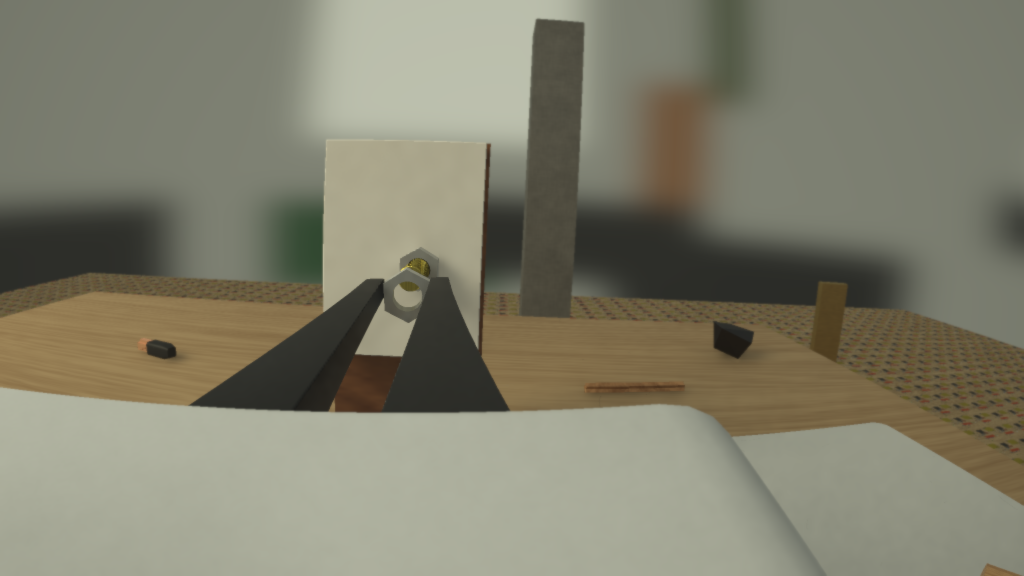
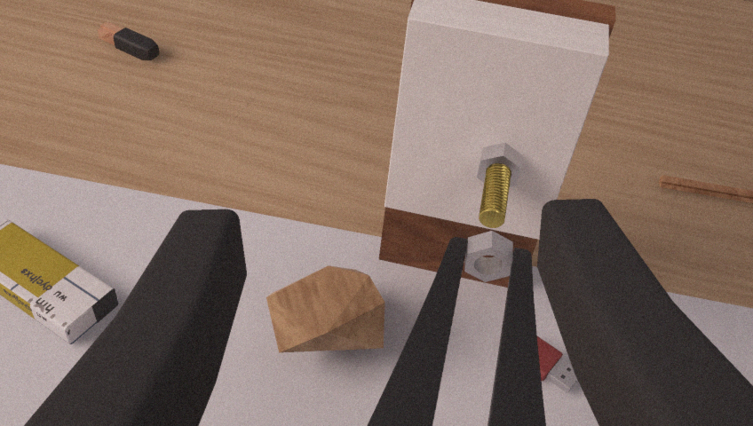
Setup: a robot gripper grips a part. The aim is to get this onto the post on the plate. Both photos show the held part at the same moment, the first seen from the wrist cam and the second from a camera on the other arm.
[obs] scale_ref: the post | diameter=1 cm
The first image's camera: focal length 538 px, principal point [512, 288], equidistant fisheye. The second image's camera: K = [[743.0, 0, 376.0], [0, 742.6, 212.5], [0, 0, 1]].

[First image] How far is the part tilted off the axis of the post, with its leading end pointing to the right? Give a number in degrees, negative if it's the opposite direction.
-5.7
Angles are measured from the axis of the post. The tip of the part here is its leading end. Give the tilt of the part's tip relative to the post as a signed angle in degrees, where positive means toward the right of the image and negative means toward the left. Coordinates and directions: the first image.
-5.7°
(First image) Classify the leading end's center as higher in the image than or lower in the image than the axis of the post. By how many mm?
3 mm lower
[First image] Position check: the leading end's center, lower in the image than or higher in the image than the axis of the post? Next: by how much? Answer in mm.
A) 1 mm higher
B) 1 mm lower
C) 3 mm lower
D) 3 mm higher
C
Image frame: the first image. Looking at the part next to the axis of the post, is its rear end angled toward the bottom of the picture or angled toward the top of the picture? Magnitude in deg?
1.5° up
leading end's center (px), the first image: [408, 292]
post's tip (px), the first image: [410, 279]
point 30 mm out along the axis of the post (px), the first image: [398, 292]
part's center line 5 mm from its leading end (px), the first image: [407, 295]
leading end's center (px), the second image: [488, 247]
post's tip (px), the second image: [491, 219]
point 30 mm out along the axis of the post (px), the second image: [482, 280]
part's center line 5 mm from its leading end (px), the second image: [488, 257]
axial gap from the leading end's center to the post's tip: 11 mm
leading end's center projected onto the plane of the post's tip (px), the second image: [491, 226]
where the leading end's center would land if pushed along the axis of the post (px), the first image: [412, 287]
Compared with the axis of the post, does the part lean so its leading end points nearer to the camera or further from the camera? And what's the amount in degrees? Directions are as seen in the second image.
1.2° further
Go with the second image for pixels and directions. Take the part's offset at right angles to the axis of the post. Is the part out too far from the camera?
Yes
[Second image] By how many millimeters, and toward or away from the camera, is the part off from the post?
3 mm away from the camera.
